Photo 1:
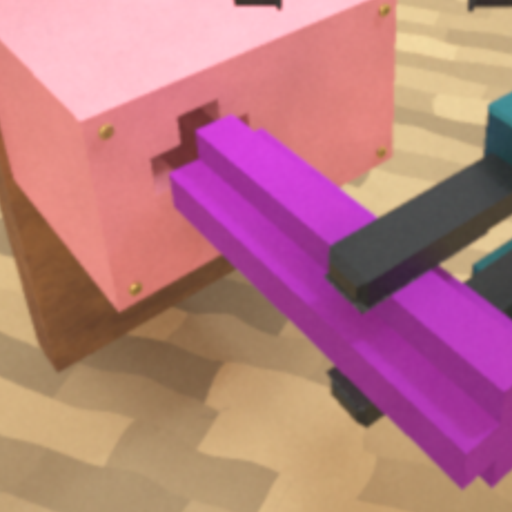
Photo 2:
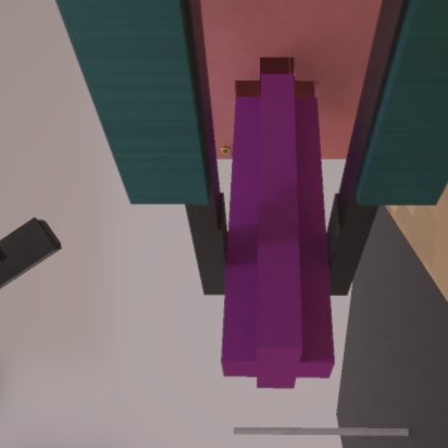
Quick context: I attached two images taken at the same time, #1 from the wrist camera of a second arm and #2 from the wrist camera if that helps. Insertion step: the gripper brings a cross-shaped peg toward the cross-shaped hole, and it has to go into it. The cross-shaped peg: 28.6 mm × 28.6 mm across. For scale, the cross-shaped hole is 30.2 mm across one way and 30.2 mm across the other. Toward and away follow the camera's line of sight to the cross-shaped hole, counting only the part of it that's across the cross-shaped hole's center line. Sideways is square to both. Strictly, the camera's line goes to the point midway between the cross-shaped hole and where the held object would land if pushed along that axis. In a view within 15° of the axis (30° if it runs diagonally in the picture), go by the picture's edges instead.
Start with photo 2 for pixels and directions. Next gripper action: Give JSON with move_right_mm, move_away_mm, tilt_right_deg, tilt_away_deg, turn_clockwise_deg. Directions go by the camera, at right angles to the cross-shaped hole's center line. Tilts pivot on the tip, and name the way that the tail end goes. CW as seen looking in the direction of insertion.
{"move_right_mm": 0.3, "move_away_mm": 0.0, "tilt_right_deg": 0, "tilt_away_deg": 0, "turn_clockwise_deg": 0}
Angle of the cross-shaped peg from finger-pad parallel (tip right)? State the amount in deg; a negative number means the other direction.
0.5
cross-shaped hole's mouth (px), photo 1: [203, 153]
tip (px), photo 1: [218, 166]
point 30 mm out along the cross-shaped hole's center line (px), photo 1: [269, 212]
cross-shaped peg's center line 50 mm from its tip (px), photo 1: [343, 274]
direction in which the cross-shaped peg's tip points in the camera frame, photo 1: [-0.65, -0.39, 0.66]
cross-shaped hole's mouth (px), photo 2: [276, 95]
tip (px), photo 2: [275, 110]
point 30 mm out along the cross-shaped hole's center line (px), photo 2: [277, 155]
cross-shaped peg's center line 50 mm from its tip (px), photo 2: [276, 219]
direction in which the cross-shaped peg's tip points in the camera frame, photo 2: [0.02, -0.88, 0.47]
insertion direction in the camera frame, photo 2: [0.01, -0.88, 0.47]
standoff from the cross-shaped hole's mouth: 7.7 mm
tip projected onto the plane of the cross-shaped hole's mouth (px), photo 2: [275, 96]
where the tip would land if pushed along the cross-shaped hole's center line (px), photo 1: [202, 152]
